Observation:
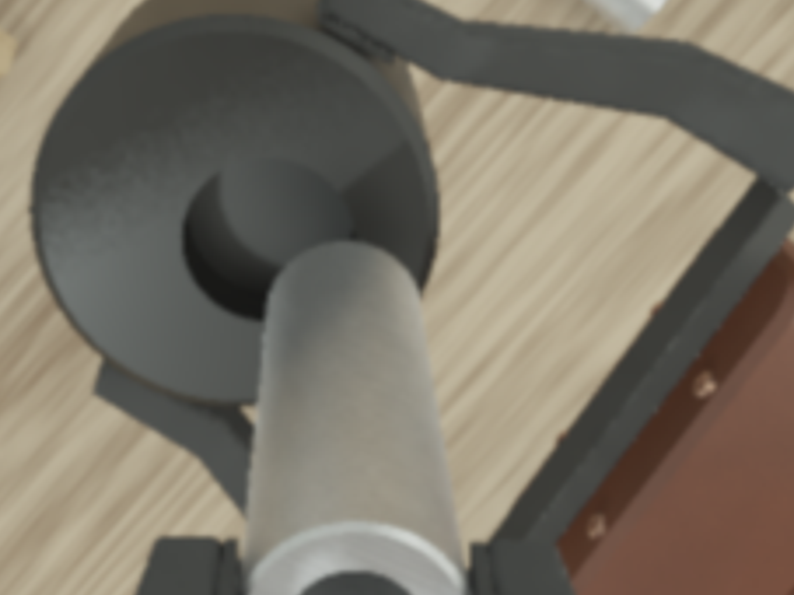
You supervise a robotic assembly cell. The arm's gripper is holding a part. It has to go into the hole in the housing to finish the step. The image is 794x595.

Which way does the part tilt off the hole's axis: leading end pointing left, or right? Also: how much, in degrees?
left, 0.3°
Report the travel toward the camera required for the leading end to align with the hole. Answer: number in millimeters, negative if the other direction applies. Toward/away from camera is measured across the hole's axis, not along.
5.9
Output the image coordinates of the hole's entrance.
(267, 241)
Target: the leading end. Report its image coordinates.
(344, 314)
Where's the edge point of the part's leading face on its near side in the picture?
(348, 241)
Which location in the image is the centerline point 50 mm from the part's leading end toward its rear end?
(348, 451)
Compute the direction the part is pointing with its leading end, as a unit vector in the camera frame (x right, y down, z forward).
[0.03, -0.33, 0.94]
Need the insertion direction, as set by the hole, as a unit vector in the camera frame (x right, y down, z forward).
[0.03, -0.34, 0.94]
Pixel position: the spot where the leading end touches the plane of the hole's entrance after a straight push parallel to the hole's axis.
(343, 277)
